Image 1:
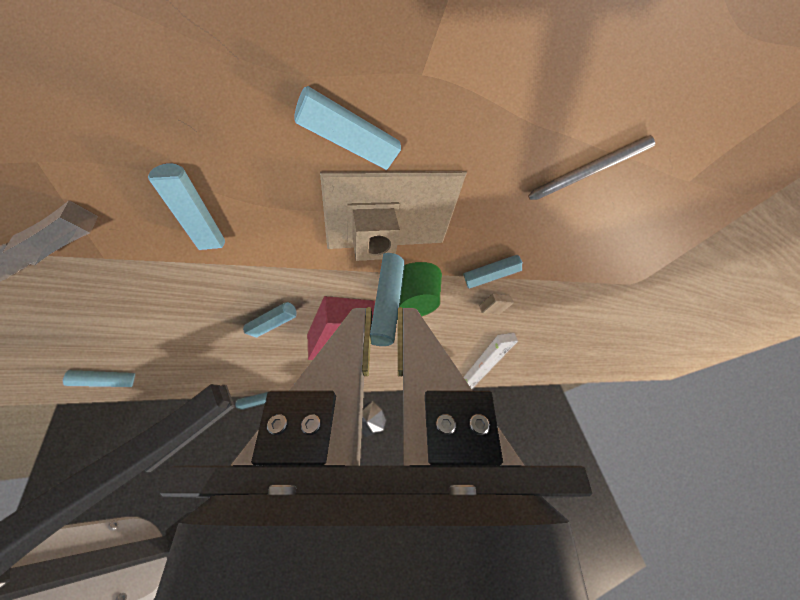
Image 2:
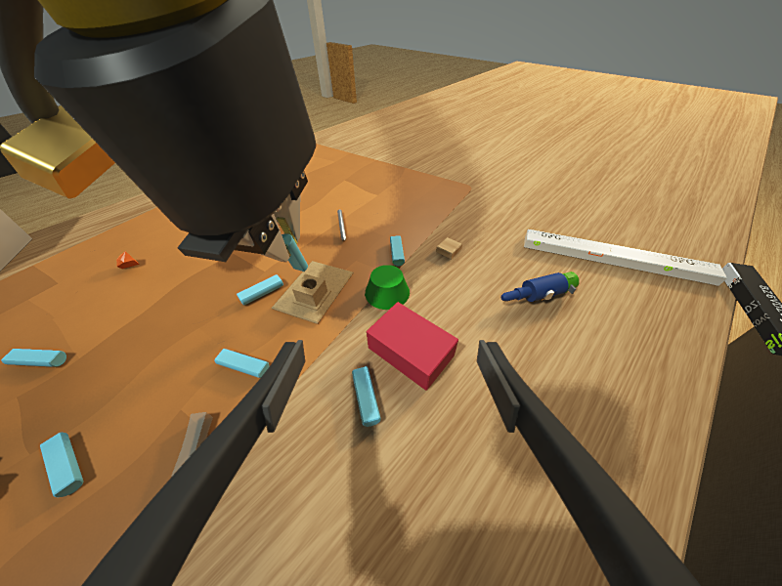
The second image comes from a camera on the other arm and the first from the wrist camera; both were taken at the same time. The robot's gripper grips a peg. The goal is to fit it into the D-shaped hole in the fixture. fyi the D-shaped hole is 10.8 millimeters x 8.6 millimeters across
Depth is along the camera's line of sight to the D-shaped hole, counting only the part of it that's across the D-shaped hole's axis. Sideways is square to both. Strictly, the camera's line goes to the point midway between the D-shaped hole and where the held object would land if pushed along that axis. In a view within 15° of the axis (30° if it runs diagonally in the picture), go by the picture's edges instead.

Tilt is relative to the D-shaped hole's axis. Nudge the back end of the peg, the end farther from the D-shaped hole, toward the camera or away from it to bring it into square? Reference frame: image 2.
Away from it

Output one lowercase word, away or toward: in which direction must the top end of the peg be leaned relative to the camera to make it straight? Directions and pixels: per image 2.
away

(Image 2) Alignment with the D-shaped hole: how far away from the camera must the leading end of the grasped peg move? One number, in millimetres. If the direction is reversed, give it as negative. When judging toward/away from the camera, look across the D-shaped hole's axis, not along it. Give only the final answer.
-5.8

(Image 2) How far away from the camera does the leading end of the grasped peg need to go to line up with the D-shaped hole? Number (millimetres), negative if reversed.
-5.8

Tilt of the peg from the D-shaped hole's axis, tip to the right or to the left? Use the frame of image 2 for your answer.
Right

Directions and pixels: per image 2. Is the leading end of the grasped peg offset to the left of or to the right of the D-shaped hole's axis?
Left

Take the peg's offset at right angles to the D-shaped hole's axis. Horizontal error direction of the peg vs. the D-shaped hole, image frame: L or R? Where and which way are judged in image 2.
L
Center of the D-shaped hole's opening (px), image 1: x=376, y=246
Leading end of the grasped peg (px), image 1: x=390, y=260
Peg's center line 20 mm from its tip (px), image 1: x=383, y=307
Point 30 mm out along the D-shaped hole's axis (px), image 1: x=389, y=308
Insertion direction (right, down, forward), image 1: [-0.19, -0.83, 0.52]
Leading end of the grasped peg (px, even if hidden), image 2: x=300, y=267
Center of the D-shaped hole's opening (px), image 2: x=308, y=284
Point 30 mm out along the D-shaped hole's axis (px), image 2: x=298, y=251
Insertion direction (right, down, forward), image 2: [0.01, 0.68, 0.73]
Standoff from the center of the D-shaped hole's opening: 12.3 mm
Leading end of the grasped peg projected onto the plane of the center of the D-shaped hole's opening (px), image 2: x=304, y=279
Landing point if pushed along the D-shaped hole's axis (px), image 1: x=385, y=236

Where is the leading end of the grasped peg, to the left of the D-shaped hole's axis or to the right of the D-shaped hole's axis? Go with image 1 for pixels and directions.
Right
